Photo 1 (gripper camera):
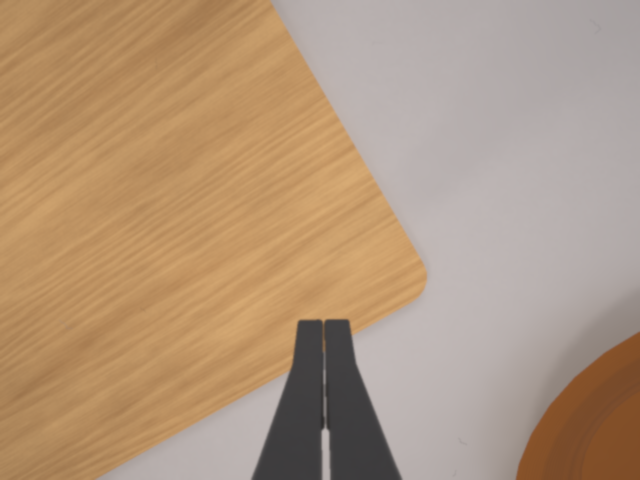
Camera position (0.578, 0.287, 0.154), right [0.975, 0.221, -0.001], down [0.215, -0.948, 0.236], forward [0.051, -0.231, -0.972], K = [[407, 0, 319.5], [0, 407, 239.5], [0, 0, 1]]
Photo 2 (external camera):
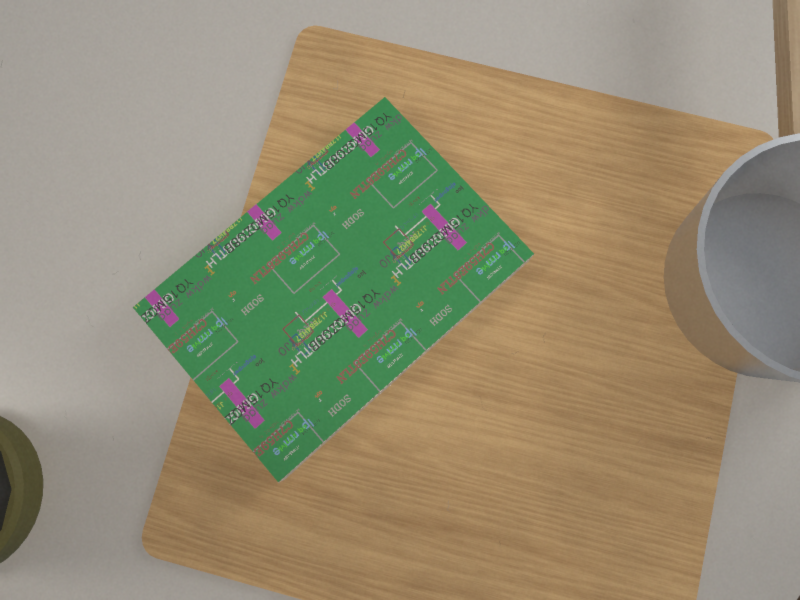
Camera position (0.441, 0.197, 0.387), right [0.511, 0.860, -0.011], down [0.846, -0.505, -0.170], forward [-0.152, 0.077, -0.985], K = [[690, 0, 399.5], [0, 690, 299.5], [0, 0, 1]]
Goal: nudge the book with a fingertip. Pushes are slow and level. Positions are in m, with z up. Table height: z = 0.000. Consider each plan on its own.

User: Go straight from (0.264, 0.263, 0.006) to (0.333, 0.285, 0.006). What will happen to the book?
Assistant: It slides, and turns clockwise by about 25° (seen from above).

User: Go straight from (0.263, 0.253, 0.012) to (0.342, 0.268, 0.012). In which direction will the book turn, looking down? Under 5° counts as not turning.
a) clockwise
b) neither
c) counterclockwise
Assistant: a

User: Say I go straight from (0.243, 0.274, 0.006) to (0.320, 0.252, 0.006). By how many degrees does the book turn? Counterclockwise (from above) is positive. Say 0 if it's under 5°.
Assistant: -18

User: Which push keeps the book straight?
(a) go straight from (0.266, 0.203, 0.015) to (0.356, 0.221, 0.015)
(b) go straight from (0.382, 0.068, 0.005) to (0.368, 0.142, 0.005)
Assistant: (b)

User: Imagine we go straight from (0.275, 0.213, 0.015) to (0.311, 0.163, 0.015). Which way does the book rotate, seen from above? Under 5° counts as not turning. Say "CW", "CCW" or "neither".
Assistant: CCW

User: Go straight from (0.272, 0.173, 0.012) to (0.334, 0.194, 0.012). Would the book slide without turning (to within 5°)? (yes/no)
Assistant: yes

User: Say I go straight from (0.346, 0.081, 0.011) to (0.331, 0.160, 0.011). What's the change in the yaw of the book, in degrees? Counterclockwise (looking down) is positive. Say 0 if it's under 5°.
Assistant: -11
